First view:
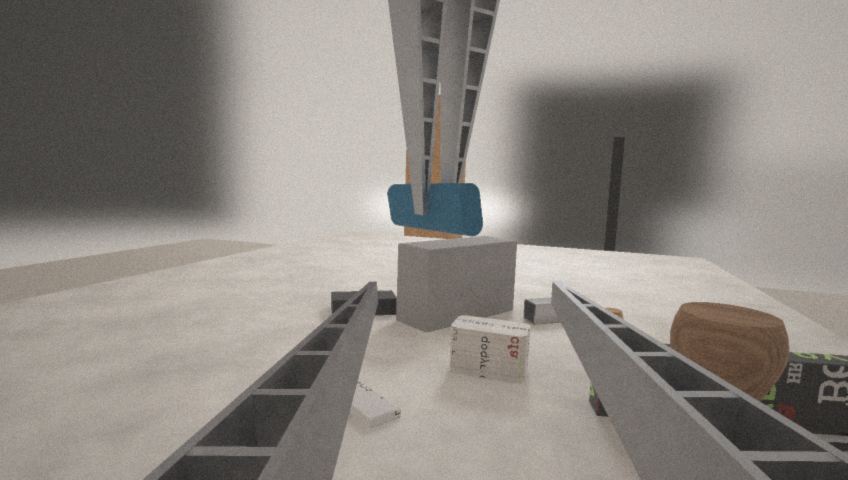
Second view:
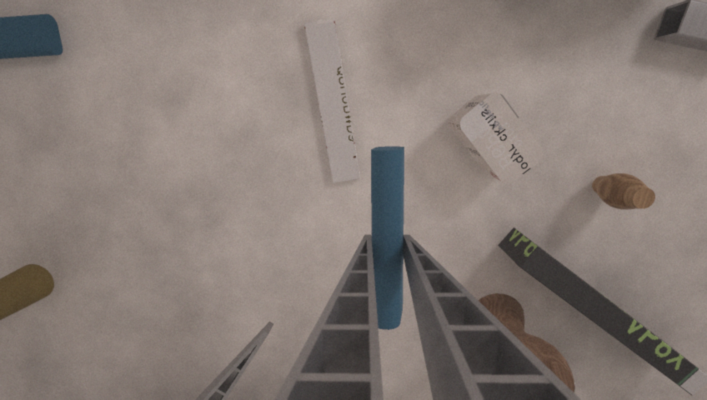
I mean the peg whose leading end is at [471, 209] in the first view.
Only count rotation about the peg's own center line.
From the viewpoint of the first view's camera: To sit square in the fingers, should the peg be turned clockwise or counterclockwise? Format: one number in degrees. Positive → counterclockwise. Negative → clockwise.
-10

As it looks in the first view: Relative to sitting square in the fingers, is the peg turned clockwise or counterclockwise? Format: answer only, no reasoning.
Counterclockwise

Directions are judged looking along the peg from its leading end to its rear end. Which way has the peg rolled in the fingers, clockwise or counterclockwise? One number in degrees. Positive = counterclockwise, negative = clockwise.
10
